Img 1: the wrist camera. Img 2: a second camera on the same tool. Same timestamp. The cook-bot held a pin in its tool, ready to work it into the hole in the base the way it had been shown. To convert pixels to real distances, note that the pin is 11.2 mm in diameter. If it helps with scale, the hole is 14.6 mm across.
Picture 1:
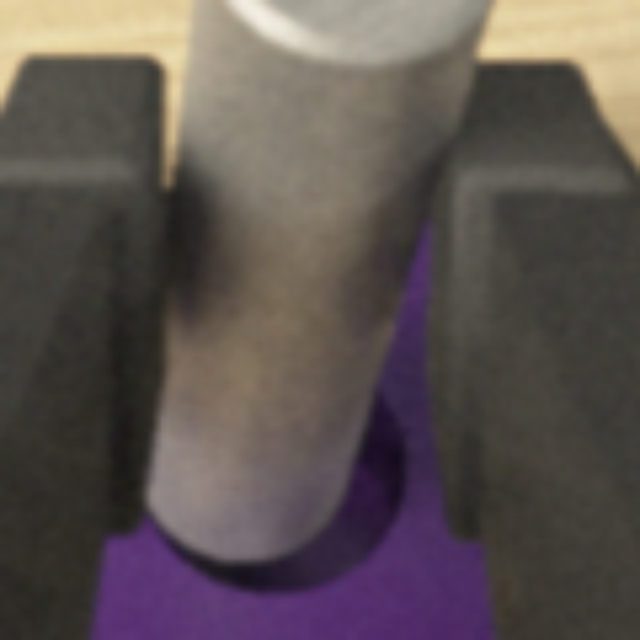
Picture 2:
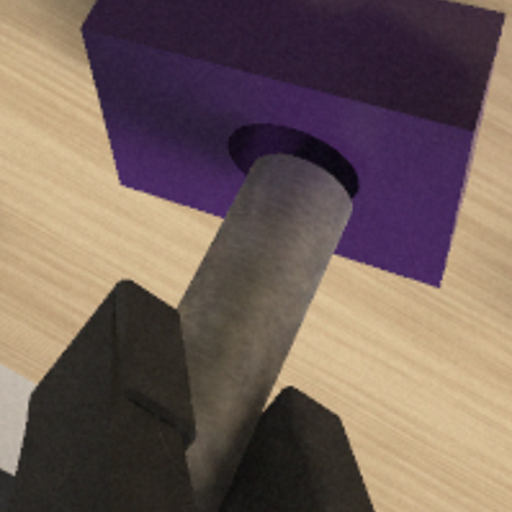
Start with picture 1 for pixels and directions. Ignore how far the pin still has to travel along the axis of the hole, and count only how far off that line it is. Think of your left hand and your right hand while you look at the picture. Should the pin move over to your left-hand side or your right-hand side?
It should move over to the right-hand side.
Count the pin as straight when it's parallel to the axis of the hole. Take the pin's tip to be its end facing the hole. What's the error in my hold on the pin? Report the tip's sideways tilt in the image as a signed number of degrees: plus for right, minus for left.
-5°
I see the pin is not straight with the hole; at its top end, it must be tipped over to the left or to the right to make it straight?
It must be tipped to the left.
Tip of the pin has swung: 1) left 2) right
1
